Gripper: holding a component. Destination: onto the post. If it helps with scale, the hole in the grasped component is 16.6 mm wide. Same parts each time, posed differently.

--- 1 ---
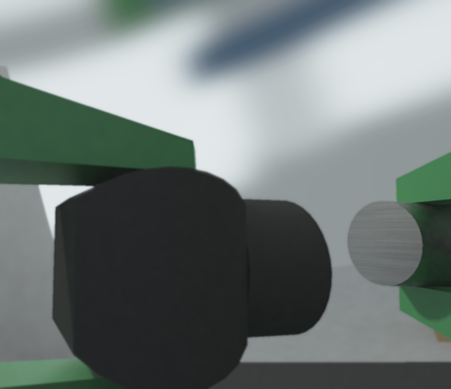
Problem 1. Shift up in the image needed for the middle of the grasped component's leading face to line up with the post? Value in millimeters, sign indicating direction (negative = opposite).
4.6
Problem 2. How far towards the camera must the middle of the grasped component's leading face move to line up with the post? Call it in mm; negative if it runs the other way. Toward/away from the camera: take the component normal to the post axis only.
-1.4
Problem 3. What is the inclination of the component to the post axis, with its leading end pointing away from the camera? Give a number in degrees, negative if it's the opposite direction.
1

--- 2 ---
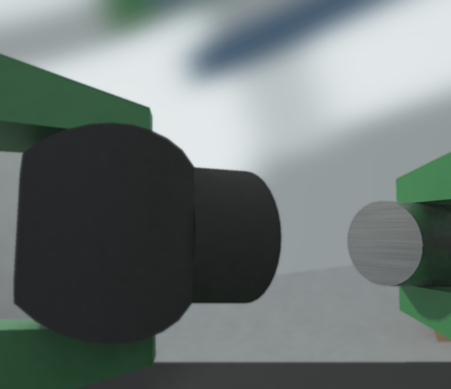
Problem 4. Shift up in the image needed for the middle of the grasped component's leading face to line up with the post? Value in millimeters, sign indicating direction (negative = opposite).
-0.2
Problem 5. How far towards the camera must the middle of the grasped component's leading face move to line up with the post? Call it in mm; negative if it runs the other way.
0.1
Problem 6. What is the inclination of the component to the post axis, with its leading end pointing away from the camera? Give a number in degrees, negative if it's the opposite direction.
0

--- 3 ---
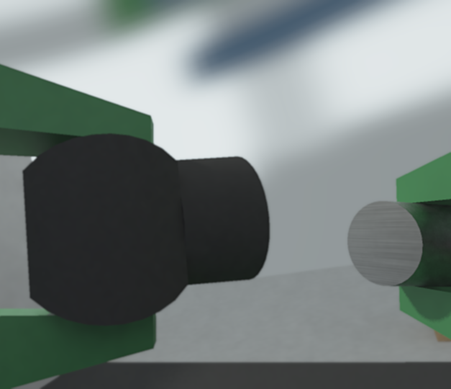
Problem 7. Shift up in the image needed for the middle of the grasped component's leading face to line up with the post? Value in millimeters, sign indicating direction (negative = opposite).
-3.5
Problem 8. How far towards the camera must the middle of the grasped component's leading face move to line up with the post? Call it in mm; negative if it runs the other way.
3.9
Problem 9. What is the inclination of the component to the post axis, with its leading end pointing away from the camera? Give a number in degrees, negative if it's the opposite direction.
-8

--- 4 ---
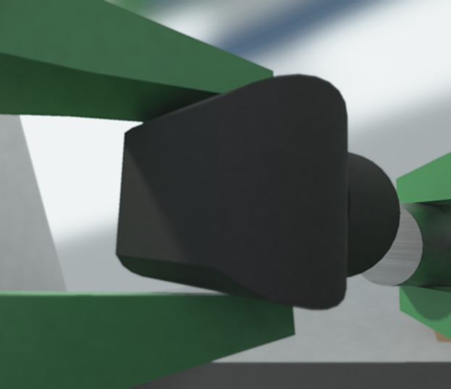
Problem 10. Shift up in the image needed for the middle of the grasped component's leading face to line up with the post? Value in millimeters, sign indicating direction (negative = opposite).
-4.7
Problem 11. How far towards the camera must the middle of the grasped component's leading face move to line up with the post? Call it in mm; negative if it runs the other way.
-1.6
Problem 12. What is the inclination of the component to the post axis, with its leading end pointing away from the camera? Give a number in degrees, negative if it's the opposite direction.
17

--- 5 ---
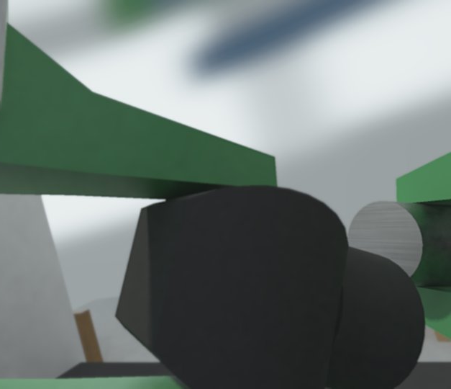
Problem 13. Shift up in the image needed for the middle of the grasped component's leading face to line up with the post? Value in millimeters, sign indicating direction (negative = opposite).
13.4
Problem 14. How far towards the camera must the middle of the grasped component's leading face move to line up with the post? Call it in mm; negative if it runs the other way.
-4.8
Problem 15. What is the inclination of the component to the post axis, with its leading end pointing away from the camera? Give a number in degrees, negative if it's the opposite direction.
0

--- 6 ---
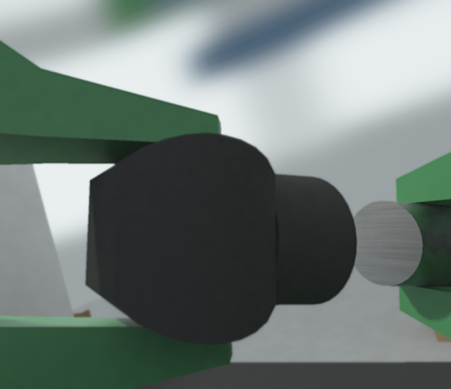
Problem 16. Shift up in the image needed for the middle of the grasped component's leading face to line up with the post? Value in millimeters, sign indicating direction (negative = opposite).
-0.1
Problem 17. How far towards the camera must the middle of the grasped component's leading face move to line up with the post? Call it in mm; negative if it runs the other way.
-0.4
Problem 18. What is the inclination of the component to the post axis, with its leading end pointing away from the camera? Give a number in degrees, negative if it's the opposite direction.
0

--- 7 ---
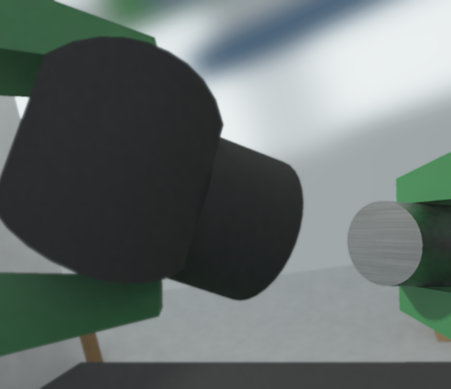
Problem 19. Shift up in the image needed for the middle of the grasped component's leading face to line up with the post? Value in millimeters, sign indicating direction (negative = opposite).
-1.4
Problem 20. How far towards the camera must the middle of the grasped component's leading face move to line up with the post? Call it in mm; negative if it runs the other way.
-6.6
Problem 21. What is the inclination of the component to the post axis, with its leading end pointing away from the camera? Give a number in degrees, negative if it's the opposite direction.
-1

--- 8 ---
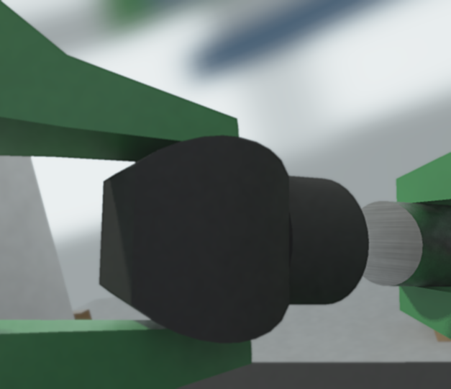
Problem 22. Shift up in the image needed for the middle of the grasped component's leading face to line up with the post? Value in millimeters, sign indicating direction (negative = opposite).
0.0
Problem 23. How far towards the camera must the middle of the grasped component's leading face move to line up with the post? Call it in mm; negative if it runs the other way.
0.0
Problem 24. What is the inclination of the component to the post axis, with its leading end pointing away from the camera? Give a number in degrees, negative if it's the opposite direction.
0
